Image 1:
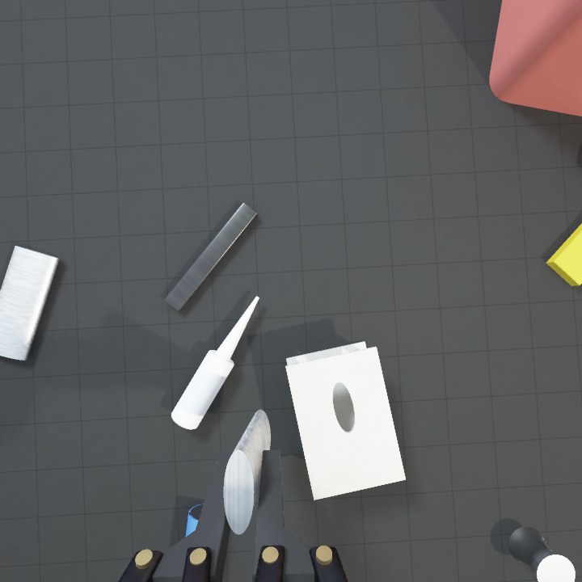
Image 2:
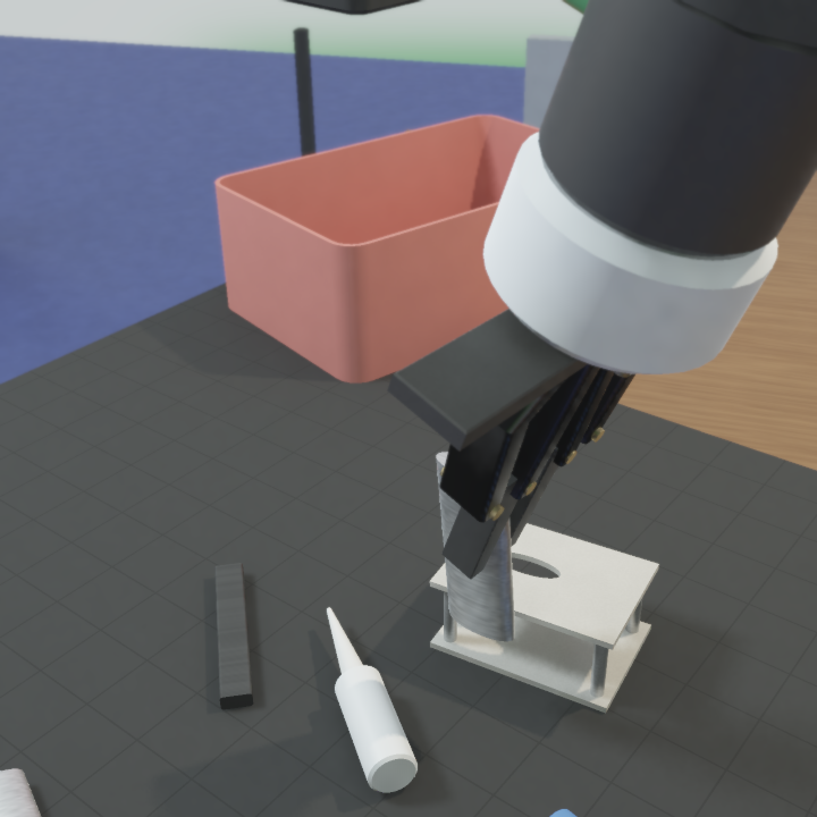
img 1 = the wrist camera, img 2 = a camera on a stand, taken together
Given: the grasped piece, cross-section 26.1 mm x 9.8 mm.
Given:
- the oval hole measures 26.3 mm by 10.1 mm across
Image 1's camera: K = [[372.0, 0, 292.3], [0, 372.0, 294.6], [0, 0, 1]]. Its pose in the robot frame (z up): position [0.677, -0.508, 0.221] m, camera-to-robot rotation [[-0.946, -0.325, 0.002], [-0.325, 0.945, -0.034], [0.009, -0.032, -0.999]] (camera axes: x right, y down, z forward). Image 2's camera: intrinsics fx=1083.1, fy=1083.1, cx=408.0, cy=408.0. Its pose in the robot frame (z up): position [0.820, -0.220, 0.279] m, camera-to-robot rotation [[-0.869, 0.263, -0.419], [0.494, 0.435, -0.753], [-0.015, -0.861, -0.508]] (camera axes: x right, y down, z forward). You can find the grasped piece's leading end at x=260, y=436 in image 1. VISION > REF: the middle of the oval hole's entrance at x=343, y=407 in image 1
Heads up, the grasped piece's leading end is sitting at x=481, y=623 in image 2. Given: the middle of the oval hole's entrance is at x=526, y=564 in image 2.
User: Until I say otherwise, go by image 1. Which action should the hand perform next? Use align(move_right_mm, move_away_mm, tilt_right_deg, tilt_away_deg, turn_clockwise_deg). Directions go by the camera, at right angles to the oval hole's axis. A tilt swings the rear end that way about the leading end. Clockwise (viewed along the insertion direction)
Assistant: align(42.7, -6.9, 2, 4, -11)
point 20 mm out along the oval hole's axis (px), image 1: x=350, y=419
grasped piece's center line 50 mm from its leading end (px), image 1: x=244, y=478
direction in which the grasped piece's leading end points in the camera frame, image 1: [0.03, 0.09, 1.00]
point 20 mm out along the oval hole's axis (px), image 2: x=528, y=520
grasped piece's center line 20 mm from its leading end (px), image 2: x=478, y=575
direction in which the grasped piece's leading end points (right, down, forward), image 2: [0.08, 0.86, 0.50]
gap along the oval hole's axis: 7.4 mm
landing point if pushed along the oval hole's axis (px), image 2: x=481, y=640
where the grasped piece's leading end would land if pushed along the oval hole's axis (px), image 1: x=261, y=431

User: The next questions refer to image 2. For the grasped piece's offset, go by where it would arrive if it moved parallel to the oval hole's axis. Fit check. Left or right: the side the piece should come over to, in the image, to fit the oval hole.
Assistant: Right

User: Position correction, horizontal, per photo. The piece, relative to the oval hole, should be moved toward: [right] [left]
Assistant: Right
